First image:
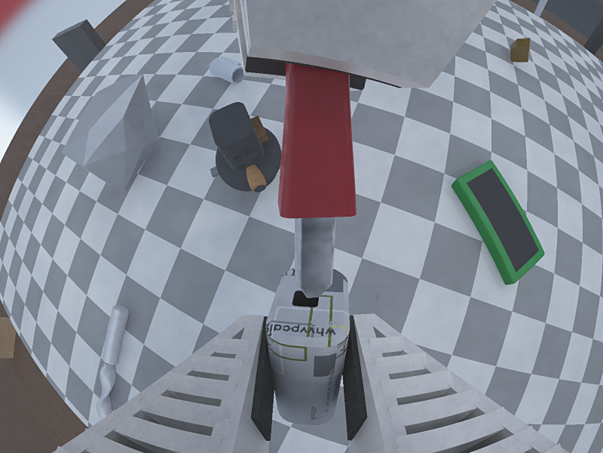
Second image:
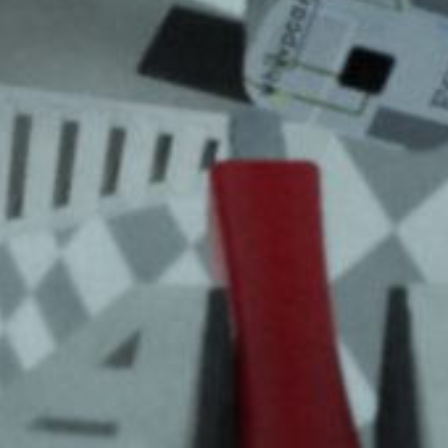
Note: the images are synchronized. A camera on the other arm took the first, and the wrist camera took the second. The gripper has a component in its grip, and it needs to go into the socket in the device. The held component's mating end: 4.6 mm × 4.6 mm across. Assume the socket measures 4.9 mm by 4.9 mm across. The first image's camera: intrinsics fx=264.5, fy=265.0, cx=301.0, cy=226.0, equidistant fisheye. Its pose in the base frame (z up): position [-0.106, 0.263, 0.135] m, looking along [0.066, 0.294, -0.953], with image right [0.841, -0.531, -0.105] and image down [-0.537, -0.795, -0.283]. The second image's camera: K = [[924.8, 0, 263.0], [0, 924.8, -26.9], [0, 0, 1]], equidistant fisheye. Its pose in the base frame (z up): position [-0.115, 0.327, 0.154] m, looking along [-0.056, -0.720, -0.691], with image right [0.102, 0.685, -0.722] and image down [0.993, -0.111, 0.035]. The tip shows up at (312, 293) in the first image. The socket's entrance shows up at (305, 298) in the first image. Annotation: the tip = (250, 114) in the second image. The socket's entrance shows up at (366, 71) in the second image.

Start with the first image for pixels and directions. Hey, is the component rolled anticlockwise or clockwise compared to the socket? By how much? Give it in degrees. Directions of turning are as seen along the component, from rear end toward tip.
14° anticlockwise

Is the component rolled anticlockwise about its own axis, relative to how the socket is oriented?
Yes

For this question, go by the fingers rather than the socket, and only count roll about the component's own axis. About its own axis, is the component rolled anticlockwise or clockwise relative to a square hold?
Clockwise

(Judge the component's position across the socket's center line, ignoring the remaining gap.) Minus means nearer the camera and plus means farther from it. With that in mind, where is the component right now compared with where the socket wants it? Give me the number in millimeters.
-11.8 mm

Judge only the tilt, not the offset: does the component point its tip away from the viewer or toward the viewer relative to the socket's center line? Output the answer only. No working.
Toward

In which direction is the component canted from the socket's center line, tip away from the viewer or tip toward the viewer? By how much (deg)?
4° toward
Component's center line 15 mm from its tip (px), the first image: (314, 187)
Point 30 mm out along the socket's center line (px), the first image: (306, 141)
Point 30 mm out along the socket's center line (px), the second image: (408, 273)
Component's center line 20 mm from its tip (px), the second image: (270, 267)
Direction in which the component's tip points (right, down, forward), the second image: [-0.08, -0.43, 0.90]
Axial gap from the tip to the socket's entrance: 10.4 mm
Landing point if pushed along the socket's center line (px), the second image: (251, 57)
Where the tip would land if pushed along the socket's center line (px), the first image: (311, 342)

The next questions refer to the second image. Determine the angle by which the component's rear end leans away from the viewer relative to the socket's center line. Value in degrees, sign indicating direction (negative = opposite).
+2

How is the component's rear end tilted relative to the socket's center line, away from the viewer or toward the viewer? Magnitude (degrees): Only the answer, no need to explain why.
2° away

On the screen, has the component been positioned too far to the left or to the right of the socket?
It has been positioned too far to the left.
